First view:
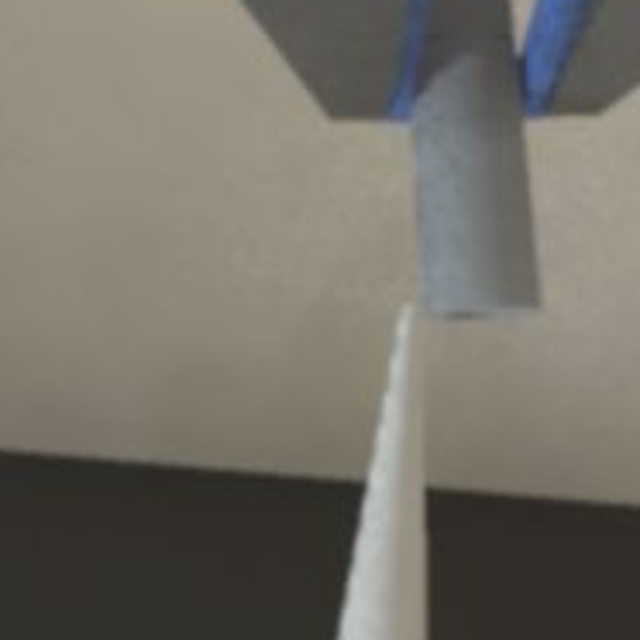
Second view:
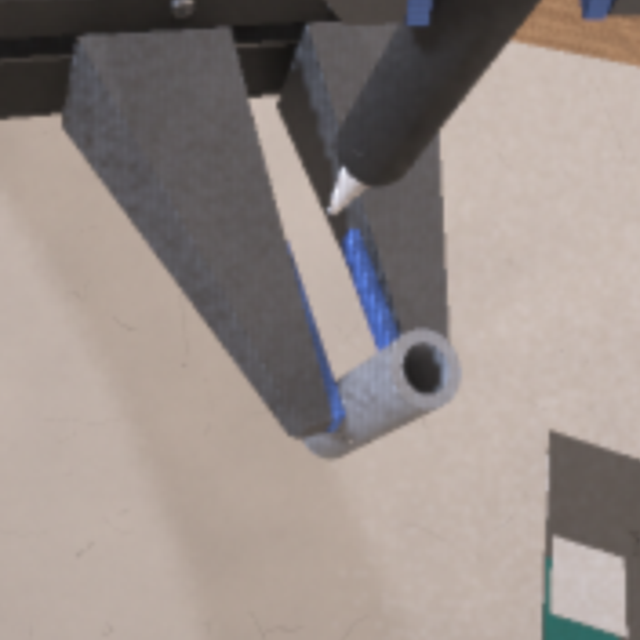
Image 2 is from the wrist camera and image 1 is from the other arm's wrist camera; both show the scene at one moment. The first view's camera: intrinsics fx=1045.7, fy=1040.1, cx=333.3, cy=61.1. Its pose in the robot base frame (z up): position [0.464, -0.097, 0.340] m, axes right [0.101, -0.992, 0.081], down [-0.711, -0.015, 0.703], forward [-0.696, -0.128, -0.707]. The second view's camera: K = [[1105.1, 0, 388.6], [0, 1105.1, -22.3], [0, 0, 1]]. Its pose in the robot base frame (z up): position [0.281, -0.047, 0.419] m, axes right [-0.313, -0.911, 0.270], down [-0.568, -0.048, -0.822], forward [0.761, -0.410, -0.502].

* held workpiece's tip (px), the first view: (412, 306)
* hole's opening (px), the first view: (482, 315)
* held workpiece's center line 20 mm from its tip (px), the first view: (386, 598)
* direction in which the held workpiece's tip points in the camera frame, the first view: [0.11, -0.93, 0.34]
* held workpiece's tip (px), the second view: (333, 210)
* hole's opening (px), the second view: (426, 368)
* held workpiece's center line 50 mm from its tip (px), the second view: (418, 83)
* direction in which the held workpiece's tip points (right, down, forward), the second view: [-0.25, 0.48, 0.84]
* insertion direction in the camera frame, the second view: [-0.38, 0.51, 0.77]
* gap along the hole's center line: 2.2 mm
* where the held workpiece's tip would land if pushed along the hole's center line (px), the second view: (328, 215)
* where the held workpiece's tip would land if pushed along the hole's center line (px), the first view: (410, 276)
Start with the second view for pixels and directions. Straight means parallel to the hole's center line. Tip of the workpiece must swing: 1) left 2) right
1
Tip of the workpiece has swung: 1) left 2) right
2
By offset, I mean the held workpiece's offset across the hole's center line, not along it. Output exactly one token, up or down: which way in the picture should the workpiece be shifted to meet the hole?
down
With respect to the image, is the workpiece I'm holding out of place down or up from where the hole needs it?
up
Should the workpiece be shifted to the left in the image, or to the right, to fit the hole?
It should be shifted to the right.
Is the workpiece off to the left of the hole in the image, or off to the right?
It's off to the left.
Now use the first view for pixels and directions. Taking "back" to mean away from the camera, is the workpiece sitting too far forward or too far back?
too far forward
